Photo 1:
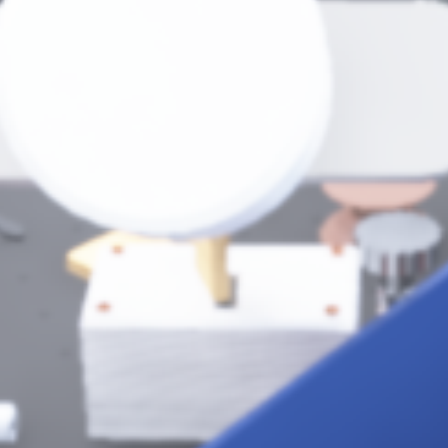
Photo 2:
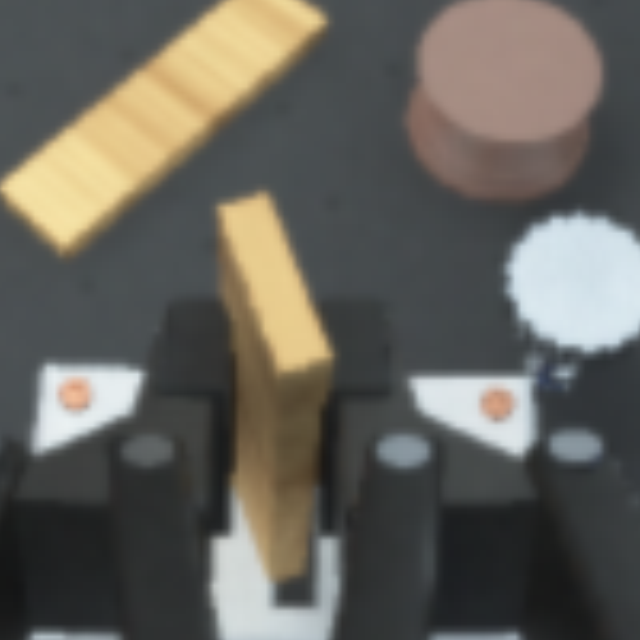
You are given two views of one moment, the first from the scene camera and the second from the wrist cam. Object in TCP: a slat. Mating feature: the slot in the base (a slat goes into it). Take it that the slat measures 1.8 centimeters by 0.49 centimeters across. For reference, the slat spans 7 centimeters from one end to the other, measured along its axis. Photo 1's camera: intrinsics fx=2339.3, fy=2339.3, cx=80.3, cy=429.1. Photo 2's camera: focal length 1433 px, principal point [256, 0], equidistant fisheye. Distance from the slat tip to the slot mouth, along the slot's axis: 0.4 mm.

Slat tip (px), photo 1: [211, 284]
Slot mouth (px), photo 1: [227, 291]
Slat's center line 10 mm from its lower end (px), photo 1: [210, 251]
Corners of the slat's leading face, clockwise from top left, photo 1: [193, 268], [211, 265], [229, 299], [211, 302]
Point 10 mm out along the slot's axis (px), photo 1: [226, 257]
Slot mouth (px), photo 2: [296, 540]
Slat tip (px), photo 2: [263, 518]
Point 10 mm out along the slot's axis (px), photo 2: [297, 515]
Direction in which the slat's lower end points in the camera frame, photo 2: [-0.01, 0.63, 0.78]
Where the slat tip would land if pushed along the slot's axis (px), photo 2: [263, 519]
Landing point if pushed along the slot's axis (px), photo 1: [211, 285]
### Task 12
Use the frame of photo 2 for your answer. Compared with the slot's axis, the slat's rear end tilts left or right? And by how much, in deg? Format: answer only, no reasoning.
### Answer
1° right
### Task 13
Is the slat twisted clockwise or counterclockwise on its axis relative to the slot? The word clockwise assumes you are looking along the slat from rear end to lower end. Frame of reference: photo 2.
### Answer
Counterclockwise
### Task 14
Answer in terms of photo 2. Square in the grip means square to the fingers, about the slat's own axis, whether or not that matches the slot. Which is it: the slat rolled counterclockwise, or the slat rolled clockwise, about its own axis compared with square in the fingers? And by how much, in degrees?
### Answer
19° counterclockwise
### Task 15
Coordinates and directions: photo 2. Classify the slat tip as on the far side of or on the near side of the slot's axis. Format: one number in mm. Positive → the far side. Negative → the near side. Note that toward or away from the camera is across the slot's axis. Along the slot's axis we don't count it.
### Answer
+3.0
